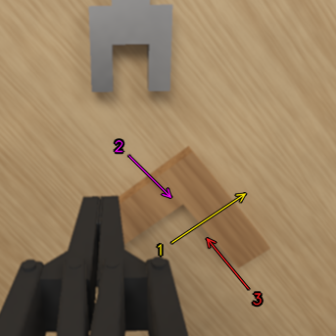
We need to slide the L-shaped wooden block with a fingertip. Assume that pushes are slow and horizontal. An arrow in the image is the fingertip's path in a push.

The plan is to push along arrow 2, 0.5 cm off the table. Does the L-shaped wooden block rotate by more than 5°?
No
